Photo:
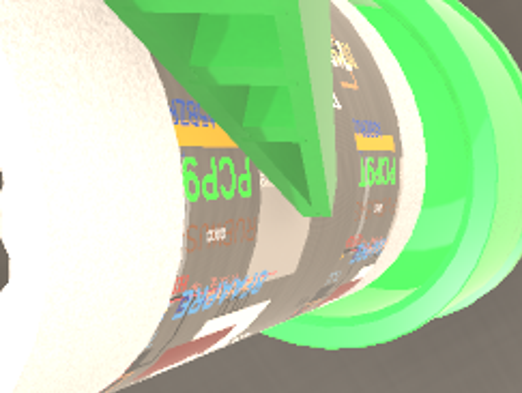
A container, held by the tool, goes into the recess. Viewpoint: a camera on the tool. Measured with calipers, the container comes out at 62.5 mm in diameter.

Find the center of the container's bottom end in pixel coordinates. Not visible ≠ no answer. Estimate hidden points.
(269, 143)
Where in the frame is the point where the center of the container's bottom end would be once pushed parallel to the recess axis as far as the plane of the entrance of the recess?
(301, 144)
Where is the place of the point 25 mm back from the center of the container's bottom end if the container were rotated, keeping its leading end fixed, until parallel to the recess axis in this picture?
(200, 141)
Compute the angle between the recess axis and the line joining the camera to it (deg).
23
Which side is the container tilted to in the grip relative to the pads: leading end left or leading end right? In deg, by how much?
0°
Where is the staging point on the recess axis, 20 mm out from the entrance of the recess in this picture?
(259, 156)
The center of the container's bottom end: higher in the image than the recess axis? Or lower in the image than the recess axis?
higher
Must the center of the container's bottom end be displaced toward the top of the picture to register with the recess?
no
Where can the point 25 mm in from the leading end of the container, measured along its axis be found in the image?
(200, 141)
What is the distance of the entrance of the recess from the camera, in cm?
20.8 cm
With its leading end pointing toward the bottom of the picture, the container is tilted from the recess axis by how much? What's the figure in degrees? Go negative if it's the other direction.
0
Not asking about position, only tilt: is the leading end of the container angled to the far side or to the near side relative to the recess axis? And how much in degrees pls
0°
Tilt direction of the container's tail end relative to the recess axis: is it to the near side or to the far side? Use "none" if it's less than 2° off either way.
none
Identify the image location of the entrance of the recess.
(304, 156)
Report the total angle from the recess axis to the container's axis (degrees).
0
